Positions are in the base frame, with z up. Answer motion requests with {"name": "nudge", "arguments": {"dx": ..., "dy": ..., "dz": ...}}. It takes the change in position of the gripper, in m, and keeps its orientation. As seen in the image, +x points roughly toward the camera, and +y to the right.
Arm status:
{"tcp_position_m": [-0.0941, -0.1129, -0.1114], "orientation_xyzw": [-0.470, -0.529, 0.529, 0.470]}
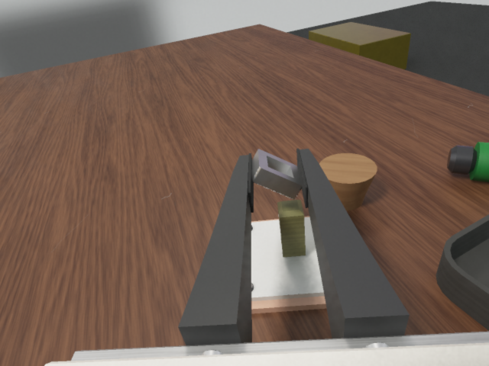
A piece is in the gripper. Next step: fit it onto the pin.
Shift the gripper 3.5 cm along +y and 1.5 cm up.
{"name": "nudge", "arguments": {"dx": 0.0000, "dy": 0.0350, "dz": 0.0150}}
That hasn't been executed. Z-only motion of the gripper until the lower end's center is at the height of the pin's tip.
{"name": "nudge", "arguments": {"dx": 0.0000, "dy": 0.0000, "dz": -0.0158}}
